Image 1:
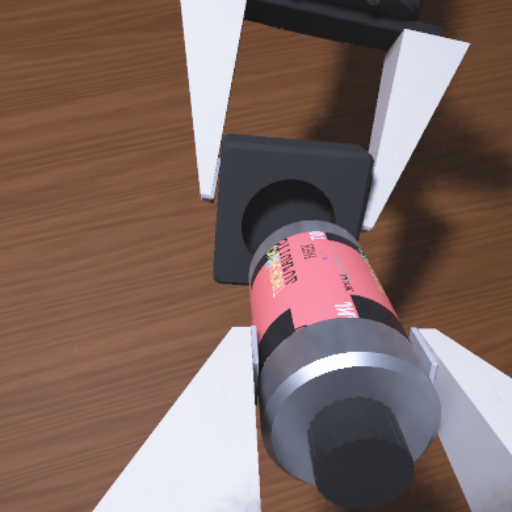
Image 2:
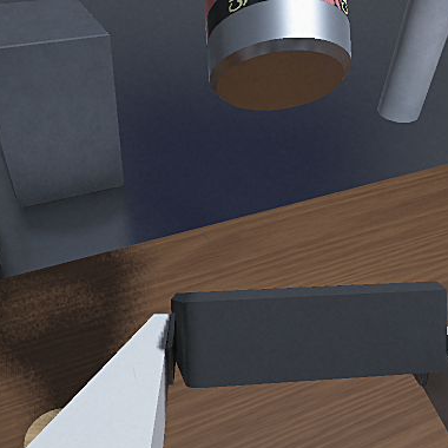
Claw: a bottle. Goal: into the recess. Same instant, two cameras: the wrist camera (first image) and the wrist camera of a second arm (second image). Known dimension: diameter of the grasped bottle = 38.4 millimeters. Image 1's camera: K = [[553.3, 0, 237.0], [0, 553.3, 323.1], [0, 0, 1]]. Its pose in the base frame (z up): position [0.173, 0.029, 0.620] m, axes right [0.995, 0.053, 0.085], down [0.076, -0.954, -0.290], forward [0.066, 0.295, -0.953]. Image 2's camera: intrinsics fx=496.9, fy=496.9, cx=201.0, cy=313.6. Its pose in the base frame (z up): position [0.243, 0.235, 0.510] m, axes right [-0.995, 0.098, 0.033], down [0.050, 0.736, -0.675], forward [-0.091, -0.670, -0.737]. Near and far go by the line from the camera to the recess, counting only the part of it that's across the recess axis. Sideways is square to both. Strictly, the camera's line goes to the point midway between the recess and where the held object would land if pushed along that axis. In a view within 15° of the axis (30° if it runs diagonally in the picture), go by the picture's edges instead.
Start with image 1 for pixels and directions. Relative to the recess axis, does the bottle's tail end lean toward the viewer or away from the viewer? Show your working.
If it were straight, the bottle would be seen about 24° from end-on
It's seen about 27° from end-on
Its tail end leans 27 - 24 = 3° away from the viewer, so its leading end points toward the viewer
Final answer: Away
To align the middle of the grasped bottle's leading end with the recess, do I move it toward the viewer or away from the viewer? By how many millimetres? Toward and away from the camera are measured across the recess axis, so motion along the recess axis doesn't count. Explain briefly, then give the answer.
Image 1: leading end at [306, 273], recess at [288, 226]
Image 2: leading end at [279, 83], recess at [284, 288]
Let g be the gap along the axis, d the offset away from image 1's camera, and s the offset to the right in image 1
s ≈ 1.0 mm
In image 1 it looks 16.4 mm out along the axis: 0.33 g + 0.94 d - 0.01 s = 16.4
In image 2 it looks 55.8 mm out along the axis: 1.0 g = 55.8
Solving: g = 55.8 mm, d = -2.1 mm
Final answer: 2.1 mm away
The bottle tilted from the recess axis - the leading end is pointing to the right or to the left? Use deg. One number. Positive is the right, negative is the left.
1
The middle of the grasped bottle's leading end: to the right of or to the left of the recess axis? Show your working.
Leading end at [306, 273], recess at [288, 226]
Gap along the axis ≈ 55.8 mm
Pushed straight in, it lands at [289, 221]
Its miss has a component of 2.4 px to the right
Scale that way ≈ 2.41 px/mm
Offset = 2.4 / 2.41 = 1.0 mm
Final answer: Right
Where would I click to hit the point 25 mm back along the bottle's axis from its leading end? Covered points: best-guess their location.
[317, 311]
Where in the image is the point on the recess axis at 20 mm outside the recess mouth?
[293, 243]
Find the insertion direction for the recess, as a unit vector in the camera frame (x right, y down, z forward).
[-0.02, -0.47, 0.88]
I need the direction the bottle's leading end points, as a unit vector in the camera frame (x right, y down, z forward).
[-0.02, -0.52, 0.86]
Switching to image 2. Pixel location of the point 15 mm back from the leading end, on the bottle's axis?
[276, 29]
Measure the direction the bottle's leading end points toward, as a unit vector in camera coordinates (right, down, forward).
[0.05, 1.00, -0.01]
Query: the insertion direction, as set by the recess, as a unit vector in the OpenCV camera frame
[0.05, 1.00, 0.05]
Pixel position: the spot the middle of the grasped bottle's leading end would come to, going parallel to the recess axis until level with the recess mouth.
[287, 288]
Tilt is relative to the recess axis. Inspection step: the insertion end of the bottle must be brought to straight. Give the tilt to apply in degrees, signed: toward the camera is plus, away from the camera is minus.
-3°
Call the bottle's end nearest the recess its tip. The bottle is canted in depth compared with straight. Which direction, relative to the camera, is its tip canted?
Toward the camera
